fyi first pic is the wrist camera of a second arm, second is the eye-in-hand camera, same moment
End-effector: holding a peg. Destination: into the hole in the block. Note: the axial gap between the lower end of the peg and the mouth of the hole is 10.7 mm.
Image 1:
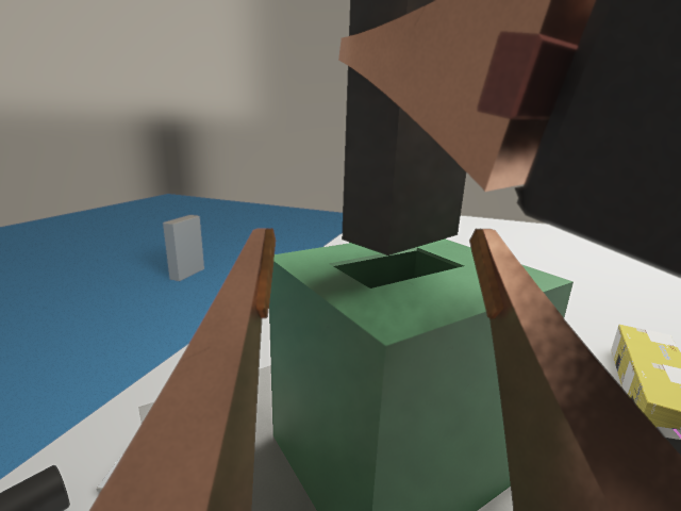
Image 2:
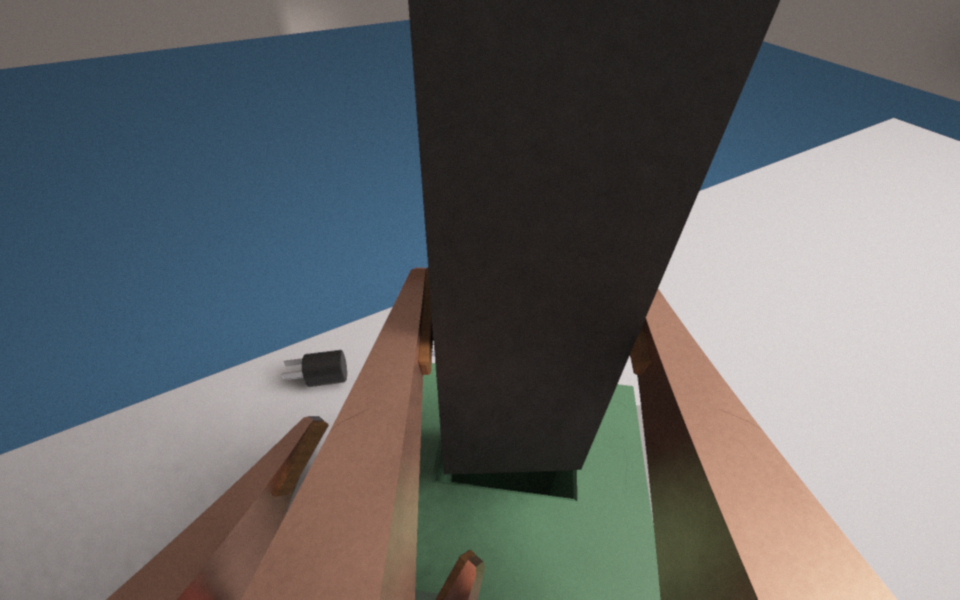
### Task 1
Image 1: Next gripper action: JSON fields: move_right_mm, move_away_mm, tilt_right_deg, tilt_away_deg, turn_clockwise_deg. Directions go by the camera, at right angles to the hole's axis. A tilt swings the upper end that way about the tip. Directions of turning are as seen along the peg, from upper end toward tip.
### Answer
{"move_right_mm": -0.8, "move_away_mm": 0.7, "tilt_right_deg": 0, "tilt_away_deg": 0, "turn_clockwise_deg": 10}
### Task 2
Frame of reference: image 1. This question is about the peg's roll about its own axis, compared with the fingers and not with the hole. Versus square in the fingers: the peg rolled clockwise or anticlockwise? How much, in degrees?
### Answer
anticlockwise, 2.6 degrees
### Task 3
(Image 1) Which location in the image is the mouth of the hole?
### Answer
(397, 264)
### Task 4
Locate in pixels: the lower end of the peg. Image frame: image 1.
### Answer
(401, 237)
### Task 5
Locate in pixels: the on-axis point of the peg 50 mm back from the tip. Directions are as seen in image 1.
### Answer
(415, 84)
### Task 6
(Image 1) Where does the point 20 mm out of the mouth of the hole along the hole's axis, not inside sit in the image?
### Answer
(401, 211)
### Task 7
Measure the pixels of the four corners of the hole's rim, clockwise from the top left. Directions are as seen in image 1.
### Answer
(332, 263), (416, 248), (461, 265), (370, 286)
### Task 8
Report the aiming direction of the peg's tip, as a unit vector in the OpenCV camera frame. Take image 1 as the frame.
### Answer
[-0.03, 0.95, 0.32]
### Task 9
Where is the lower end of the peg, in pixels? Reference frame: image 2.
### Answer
(509, 437)
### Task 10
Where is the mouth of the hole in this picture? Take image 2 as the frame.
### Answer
(506, 451)
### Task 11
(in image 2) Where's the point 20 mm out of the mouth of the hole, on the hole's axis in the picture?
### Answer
(511, 418)
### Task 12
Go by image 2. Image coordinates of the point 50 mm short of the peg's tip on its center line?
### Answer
(525, 327)
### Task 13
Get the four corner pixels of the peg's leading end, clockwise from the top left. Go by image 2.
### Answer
(444, 408), (567, 405), (581, 469), (443, 474)
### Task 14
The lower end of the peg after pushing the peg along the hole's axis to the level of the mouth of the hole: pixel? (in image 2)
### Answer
(507, 454)
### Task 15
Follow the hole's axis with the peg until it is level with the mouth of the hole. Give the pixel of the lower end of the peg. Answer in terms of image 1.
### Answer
(399, 265)
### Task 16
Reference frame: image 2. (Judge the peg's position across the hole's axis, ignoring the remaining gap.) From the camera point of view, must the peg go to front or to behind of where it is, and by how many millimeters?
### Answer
To behind, 1.0 mm
